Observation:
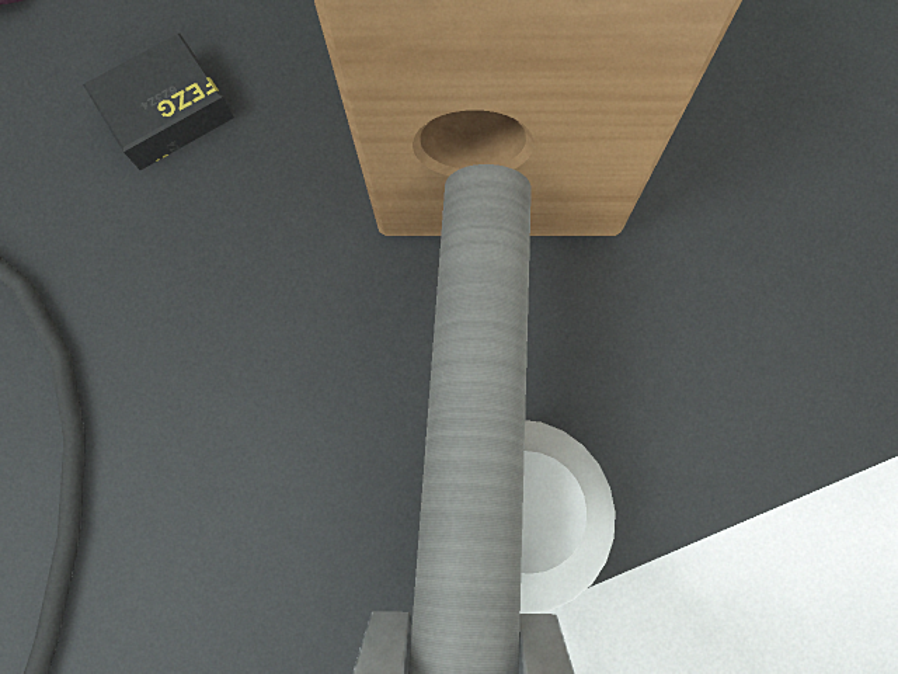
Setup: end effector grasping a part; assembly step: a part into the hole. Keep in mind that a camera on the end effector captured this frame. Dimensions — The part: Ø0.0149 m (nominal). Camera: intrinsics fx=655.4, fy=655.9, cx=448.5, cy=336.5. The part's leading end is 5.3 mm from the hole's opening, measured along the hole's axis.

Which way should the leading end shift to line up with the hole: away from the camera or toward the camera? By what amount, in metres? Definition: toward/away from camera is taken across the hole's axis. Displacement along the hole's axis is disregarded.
Toward, 0.0045 m
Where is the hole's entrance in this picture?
(473, 147)
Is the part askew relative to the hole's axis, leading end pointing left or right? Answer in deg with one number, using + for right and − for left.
3
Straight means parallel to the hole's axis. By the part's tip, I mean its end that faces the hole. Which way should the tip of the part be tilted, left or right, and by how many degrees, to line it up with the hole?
Left, 3 degrees
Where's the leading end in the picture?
(487, 188)
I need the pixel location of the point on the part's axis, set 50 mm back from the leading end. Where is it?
(473, 484)
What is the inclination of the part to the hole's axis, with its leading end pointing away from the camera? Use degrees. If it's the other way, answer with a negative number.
2
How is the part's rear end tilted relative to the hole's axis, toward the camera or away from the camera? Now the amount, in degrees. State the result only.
Toward, 2 degrees
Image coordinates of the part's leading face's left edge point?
(444, 187)
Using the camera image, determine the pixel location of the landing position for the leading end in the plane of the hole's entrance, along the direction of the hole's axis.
(487, 161)
